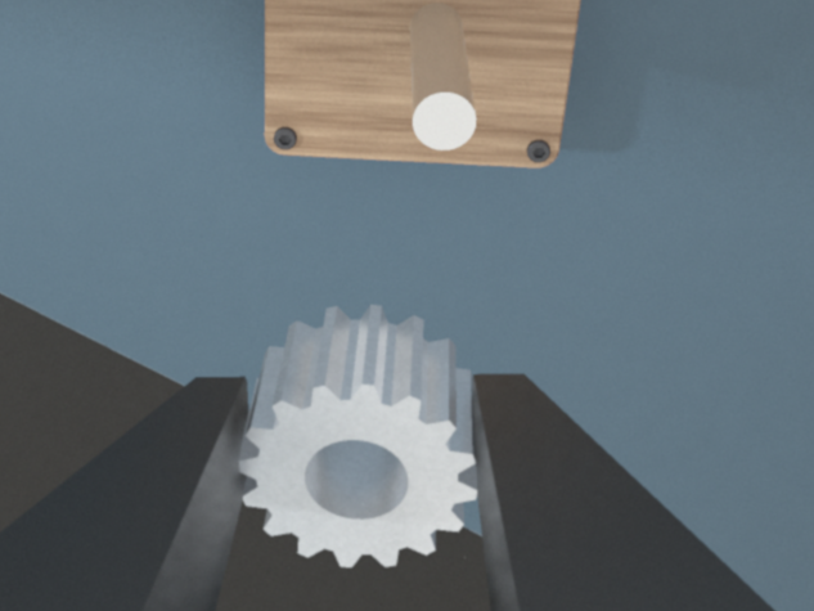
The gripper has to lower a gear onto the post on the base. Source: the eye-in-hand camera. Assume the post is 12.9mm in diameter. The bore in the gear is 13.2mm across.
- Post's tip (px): (444, 121)
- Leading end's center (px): (365, 395)
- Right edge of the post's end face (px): (476, 120)
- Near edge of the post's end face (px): (444, 92)
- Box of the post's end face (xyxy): [412, 92, 476, 150]
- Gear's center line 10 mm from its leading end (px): (360, 443)
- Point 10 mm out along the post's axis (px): (446, 142)
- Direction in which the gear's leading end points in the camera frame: [0.08, -0.49, 0.87]
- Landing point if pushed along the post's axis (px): (374, 126)
